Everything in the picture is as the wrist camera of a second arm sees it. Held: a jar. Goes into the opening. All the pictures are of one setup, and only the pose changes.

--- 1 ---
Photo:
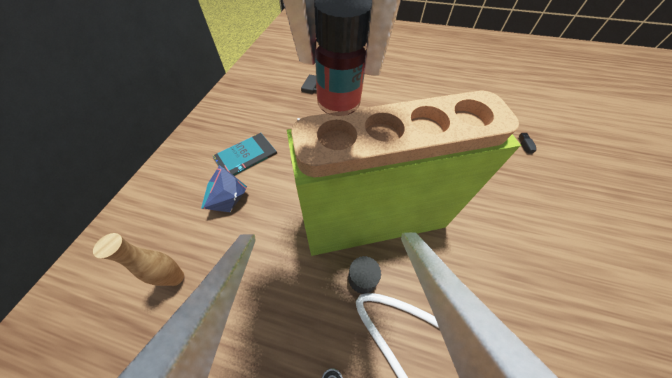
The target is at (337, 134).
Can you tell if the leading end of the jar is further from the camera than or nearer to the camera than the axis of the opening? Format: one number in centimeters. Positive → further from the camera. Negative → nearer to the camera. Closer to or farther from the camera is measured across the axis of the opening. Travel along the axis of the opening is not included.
0.0
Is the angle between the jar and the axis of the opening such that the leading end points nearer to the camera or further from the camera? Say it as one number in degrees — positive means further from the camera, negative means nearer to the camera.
0
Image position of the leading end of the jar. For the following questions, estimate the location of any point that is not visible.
(338, 103)
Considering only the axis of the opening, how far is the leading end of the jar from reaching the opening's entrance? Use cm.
2.3 cm

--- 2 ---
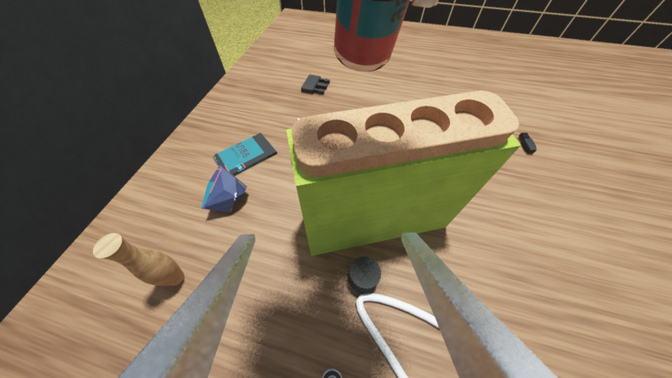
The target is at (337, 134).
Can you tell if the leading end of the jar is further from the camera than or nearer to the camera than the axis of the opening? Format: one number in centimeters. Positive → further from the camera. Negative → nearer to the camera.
-0.7
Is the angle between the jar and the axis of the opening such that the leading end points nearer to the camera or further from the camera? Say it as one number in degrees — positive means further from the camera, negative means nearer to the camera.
10
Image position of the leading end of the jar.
(361, 53)
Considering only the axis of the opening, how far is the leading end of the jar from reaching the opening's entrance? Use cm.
5.4 cm

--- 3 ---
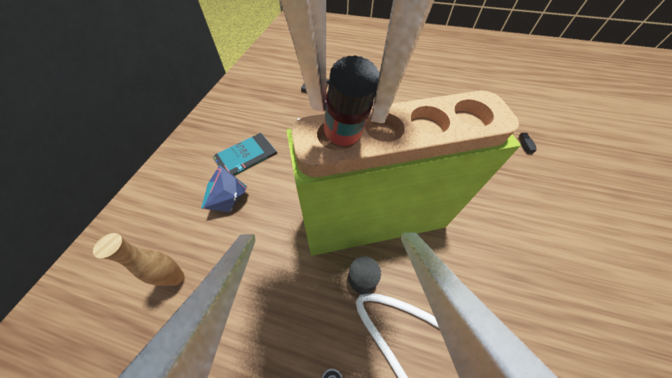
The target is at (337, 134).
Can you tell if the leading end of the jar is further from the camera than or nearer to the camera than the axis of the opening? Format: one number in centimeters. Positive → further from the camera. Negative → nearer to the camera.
-0.1
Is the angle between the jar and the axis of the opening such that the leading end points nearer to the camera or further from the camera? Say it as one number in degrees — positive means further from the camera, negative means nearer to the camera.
13
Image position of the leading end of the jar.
(342, 132)
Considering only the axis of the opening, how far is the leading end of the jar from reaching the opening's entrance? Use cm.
0.3 cm

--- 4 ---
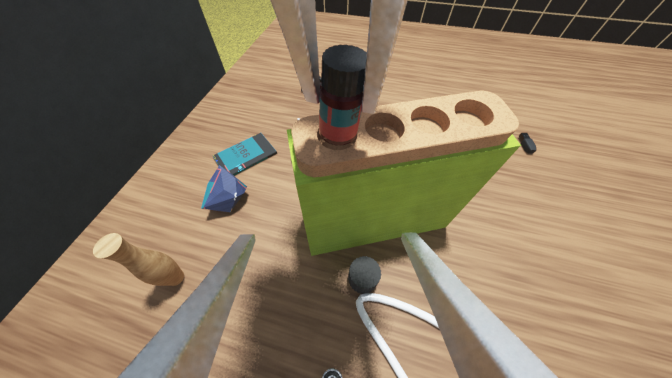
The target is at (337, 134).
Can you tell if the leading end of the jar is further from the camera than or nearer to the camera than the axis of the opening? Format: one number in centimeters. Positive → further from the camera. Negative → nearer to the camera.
-0.2
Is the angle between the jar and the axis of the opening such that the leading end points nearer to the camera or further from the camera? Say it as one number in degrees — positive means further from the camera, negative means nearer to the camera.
-2
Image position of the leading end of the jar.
(337, 133)
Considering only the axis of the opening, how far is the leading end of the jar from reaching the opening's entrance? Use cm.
0.3 cm

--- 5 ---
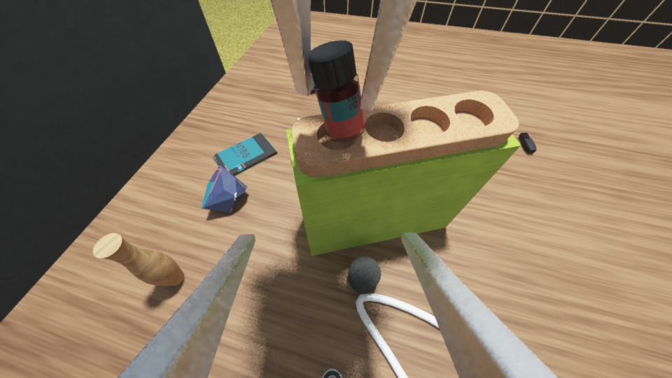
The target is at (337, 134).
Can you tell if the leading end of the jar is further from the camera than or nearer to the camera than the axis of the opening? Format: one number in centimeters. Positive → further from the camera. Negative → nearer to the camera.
-0.1
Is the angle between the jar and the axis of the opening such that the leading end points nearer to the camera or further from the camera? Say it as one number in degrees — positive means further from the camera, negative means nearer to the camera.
-9
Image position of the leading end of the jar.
(346, 132)
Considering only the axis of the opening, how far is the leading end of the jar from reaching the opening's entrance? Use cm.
0.4 cm
